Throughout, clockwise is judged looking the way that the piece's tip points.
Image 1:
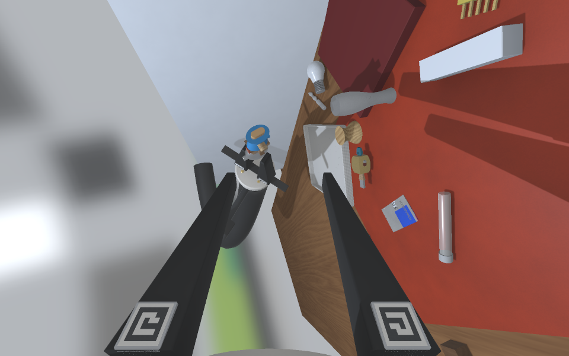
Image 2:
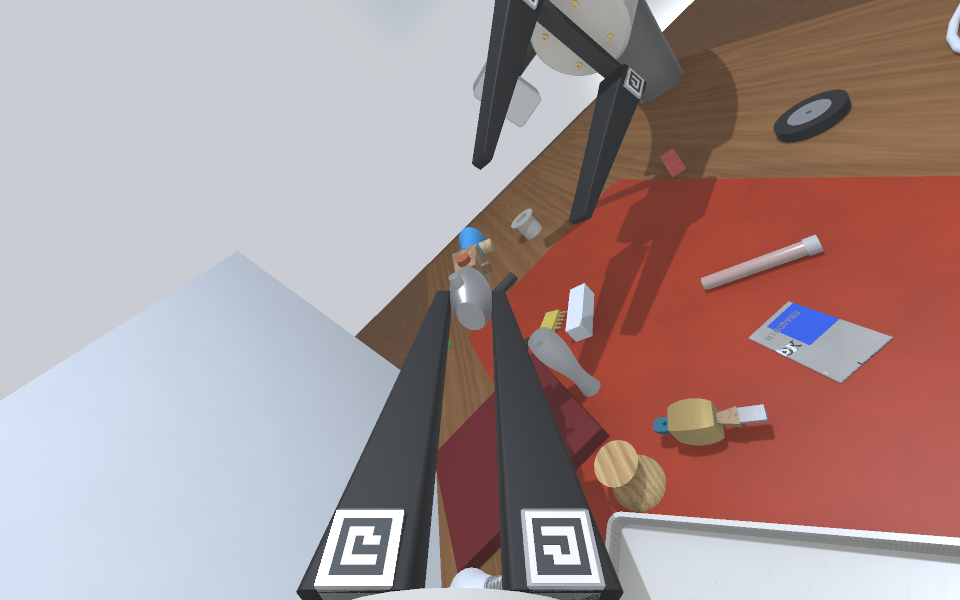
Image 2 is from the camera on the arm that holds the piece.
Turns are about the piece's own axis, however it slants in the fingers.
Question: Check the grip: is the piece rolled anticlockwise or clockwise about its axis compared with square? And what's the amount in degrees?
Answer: anticlockwise, 26.3°
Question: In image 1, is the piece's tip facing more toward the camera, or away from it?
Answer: toward
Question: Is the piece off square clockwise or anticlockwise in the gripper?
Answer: anticlockwise
